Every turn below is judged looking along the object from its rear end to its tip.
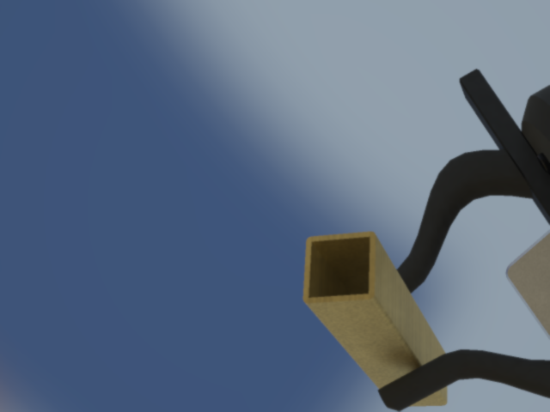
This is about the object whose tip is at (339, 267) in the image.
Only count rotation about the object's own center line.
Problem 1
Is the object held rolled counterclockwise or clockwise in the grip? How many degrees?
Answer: 26.4 degrees counterclockwise
